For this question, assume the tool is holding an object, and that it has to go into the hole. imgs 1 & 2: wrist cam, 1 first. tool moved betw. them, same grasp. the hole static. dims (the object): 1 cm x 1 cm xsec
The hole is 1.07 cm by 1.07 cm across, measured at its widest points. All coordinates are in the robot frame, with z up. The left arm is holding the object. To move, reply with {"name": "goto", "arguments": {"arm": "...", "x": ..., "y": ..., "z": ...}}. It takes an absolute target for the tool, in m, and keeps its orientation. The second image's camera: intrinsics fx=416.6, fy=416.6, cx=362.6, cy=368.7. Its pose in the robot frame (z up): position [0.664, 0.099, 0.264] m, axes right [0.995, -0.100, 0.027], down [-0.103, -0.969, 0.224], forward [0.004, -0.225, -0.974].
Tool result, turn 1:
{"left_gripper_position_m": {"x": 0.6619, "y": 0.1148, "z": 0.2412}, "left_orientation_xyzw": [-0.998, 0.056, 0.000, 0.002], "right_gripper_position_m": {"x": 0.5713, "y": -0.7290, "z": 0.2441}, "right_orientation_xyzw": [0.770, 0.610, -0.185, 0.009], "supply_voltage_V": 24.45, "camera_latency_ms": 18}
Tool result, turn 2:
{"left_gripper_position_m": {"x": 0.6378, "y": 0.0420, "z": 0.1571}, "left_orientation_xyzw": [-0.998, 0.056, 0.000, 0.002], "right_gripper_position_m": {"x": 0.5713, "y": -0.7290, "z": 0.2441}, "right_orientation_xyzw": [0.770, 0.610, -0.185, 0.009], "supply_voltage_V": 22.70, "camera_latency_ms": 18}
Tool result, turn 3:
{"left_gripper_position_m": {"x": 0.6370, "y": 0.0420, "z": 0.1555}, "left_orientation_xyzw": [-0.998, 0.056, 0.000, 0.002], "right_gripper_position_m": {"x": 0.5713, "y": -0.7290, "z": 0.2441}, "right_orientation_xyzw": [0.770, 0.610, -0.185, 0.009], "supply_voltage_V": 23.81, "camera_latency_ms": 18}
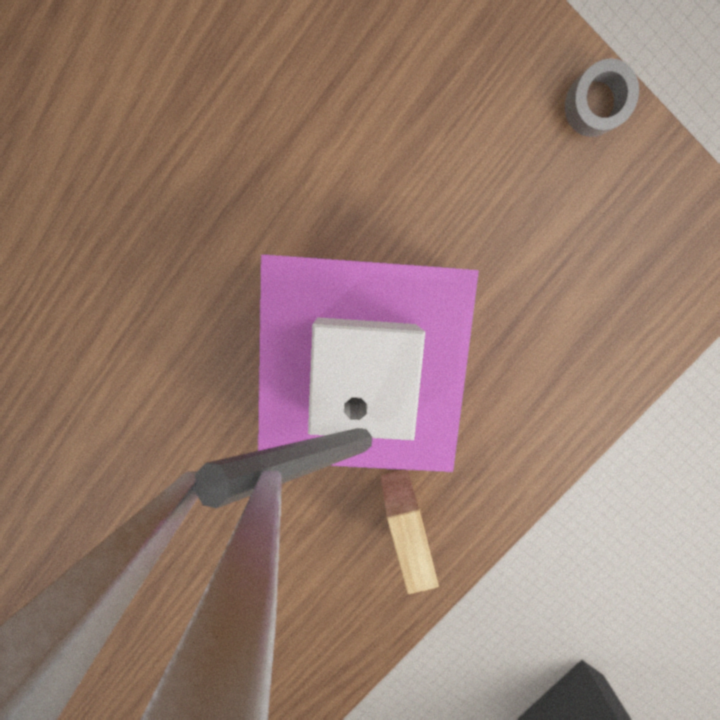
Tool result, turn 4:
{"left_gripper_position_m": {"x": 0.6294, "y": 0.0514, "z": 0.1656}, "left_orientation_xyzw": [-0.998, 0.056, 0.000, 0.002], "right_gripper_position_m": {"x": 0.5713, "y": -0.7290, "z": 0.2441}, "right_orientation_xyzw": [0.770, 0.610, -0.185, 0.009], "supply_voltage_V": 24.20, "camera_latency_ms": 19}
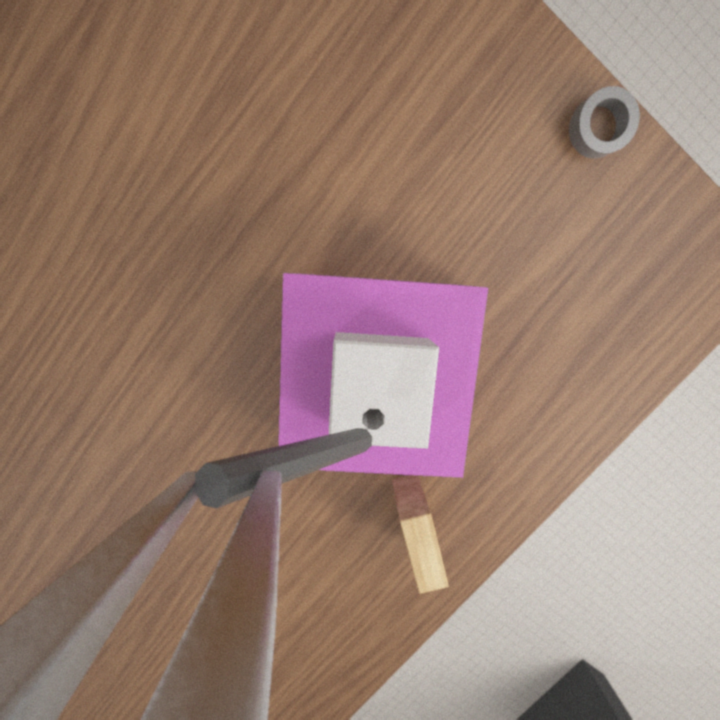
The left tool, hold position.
{"name": "goto", "arguments": {"arm": "left", "x": 0.6294, "y": 0.0514, "z": 0.1656}}

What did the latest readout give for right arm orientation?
[0.770, 0.610, -0.185, 0.009]
